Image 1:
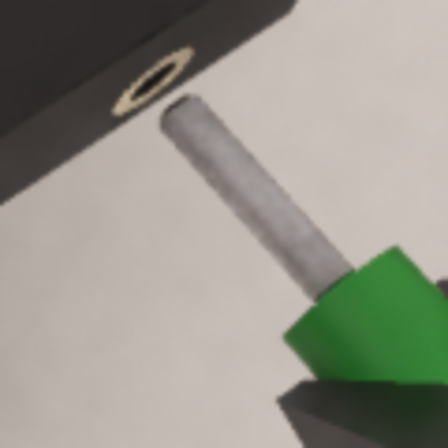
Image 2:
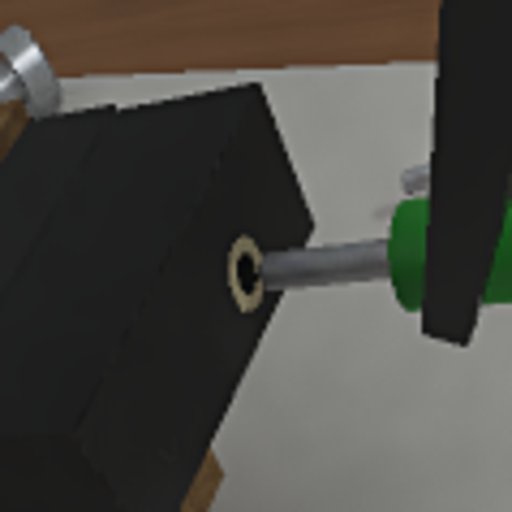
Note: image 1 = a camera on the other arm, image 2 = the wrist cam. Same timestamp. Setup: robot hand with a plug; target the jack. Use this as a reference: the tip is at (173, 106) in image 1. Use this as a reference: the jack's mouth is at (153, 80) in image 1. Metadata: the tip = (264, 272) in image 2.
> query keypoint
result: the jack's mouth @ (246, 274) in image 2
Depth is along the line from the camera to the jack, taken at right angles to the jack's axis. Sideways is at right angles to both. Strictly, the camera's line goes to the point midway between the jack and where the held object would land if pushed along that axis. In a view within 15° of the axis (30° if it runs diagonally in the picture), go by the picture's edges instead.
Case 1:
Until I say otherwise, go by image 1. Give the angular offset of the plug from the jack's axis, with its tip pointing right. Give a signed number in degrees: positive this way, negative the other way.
0
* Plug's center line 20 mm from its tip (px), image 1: (359, 314)
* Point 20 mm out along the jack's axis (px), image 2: (405, 256)
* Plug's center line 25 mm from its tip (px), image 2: (471, 249)
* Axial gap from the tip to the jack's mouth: 2.5 mm
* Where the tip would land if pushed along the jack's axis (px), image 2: (246, 274)
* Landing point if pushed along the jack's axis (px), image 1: (151, 81)
